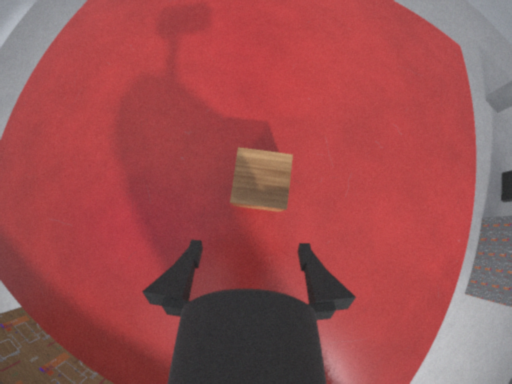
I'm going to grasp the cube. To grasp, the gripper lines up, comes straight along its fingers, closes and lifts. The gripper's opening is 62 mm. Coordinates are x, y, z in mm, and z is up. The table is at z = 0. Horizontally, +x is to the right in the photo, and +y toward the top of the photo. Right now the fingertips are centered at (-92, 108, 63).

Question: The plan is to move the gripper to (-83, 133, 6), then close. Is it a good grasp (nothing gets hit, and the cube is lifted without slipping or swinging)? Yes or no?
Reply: No

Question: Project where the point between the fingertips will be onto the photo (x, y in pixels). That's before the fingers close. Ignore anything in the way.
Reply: (260, 212)

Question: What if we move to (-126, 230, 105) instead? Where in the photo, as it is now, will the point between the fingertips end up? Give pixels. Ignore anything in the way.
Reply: (197, 42)

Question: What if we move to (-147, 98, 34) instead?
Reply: (181, 252)

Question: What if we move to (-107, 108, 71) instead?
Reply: (226, 248)

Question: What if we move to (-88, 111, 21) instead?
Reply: (255, 237)

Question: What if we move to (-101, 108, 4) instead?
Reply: (241, 238)

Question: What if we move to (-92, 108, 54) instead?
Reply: (250, 245)

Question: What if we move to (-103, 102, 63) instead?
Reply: (233, 256)

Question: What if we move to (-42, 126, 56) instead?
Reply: (322, 217)
